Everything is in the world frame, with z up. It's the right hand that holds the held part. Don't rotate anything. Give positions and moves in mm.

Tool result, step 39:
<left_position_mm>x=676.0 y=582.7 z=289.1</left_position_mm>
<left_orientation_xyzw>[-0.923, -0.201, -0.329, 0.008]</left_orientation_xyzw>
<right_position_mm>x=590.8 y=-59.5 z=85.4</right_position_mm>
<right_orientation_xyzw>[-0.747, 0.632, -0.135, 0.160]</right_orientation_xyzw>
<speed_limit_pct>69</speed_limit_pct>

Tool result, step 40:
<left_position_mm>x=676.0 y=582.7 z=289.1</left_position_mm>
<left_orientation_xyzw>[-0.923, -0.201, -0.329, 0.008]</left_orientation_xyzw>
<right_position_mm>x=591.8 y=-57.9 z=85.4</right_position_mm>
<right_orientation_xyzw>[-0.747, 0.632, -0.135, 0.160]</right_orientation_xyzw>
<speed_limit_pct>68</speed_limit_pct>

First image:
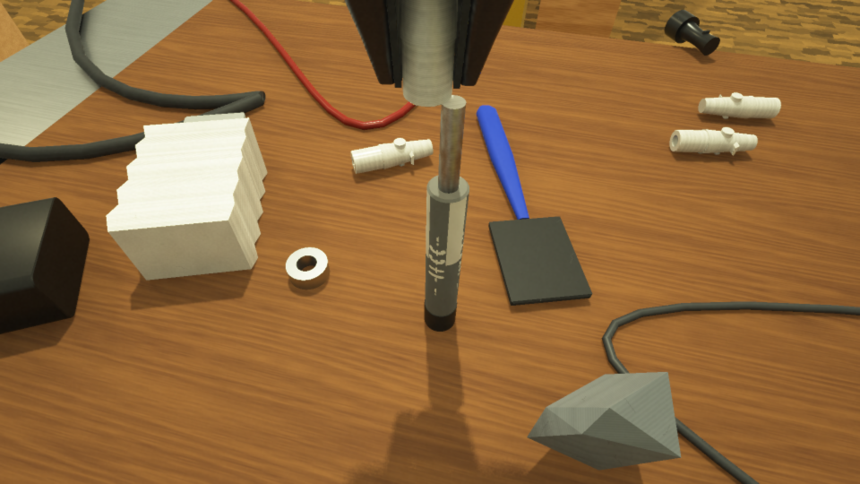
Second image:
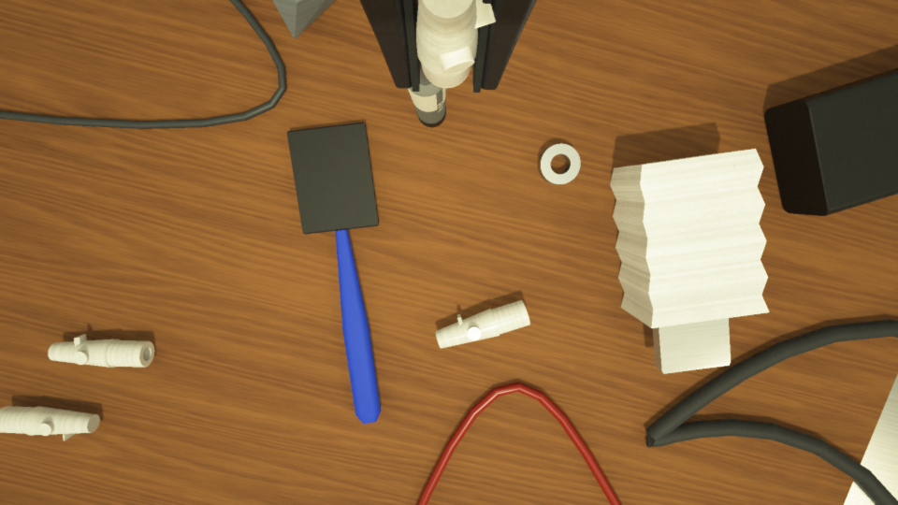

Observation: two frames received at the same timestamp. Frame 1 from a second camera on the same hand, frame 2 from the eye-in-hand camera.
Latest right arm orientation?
[-0.747, 0.632, -0.135, 0.160]
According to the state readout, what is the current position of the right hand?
x=591.8 y=-57.9 z=85.4
